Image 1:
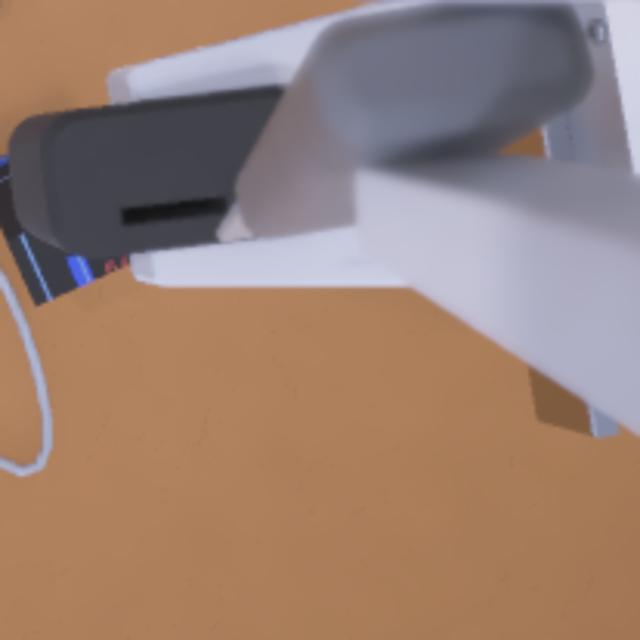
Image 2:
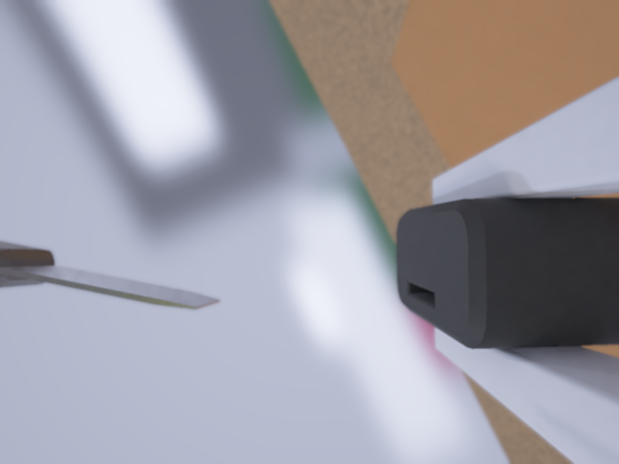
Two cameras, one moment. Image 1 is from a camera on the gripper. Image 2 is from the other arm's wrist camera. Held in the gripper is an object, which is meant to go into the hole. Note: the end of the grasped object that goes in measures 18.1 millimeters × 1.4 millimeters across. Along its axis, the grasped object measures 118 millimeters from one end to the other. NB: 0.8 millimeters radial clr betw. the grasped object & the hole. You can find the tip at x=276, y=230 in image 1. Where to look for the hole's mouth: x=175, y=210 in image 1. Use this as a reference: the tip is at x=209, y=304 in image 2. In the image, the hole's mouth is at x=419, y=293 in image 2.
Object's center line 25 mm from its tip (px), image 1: x=295, y=212
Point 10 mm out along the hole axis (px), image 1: x=188, y=213
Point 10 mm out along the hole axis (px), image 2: x=377, y=294
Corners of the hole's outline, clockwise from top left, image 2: x=407, y=282, x=434, y=293, x=434, y=306, x=407, y=293
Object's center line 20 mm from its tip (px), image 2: x=125, y=287
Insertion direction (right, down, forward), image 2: [1.00, -0.01, 0.05]
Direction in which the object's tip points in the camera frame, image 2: [0.98, 0.17, -0.13]
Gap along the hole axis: 0.0482 m
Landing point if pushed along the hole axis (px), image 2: x=424, y=299
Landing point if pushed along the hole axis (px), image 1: x=192, y=213
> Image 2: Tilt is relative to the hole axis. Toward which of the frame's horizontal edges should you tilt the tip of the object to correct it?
Toward the top edge
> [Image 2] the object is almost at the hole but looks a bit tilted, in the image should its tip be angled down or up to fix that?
its tip should be angled up.
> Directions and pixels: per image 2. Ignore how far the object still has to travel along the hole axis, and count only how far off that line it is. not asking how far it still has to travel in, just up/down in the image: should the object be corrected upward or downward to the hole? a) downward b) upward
b
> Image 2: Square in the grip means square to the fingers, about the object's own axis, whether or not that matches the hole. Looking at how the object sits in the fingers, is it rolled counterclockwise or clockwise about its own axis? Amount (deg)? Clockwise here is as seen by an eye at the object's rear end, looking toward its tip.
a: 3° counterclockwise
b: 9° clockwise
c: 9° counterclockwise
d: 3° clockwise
c
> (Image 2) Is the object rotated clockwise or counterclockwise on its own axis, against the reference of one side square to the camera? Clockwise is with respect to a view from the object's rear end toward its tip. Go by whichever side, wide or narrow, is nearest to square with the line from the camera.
Clockwise
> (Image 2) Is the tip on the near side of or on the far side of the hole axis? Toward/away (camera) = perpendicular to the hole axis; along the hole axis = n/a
Near side
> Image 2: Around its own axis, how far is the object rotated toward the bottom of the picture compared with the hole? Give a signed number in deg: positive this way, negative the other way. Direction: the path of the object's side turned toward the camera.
-3
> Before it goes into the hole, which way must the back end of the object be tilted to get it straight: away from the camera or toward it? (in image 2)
The back end must be tilted 9° toward the camera.
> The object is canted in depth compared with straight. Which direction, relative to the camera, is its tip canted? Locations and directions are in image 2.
Toward the camera
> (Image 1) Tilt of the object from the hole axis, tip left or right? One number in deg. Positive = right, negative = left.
12
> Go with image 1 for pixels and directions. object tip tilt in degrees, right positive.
12
